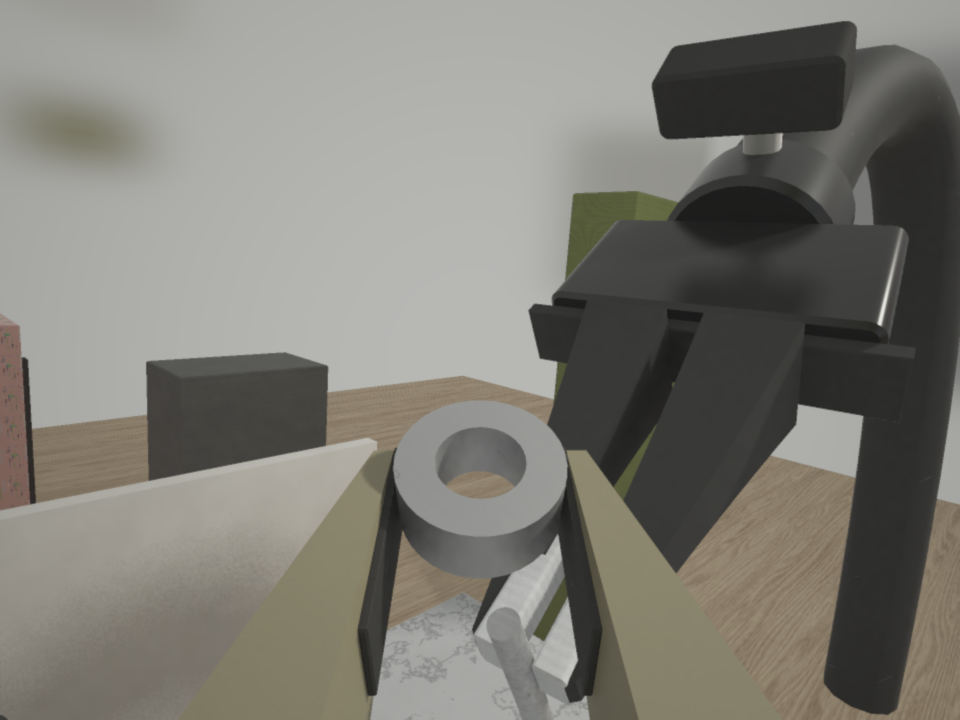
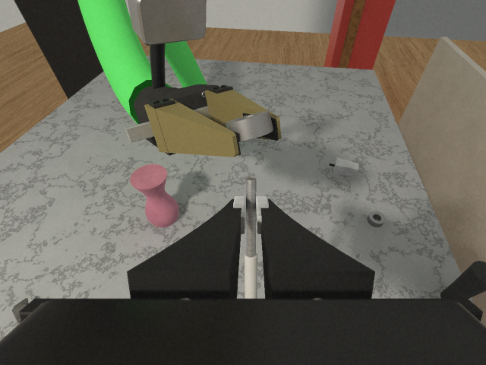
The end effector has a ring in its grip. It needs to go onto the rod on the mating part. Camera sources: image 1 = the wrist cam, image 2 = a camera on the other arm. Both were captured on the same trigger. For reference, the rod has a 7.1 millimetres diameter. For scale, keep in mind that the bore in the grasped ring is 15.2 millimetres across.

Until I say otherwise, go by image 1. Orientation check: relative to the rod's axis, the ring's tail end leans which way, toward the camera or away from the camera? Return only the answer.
toward

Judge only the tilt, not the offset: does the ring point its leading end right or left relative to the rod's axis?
left

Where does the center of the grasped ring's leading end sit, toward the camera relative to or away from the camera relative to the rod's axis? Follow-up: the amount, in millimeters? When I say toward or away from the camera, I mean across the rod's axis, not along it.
away, 3.6 mm

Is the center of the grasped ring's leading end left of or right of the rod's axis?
right

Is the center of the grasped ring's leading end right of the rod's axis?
yes

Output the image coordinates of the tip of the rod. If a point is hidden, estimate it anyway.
[503, 623]

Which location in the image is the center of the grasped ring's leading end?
[479, 504]

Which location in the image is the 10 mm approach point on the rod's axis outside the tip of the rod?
[492, 594]

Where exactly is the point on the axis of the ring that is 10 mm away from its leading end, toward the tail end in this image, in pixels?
[480, 469]

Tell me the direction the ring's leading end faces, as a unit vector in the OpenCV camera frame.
[-0.01, 0.76, 0.65]

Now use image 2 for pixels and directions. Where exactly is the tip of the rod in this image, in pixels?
[251, 178]

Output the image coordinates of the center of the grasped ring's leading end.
[252, 135]

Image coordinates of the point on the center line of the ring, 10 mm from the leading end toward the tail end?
[247, 120]

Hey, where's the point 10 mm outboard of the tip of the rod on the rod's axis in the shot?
[251, 164]

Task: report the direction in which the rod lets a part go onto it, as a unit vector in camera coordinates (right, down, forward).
[0.00, 0.96, 0.28]

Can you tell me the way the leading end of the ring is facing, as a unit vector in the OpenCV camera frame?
[0.26, 0.91, 0.31]

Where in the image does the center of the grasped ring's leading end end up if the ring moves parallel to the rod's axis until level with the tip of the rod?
[252, 180]

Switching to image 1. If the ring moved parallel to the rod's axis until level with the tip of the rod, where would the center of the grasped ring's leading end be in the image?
[512, 602]
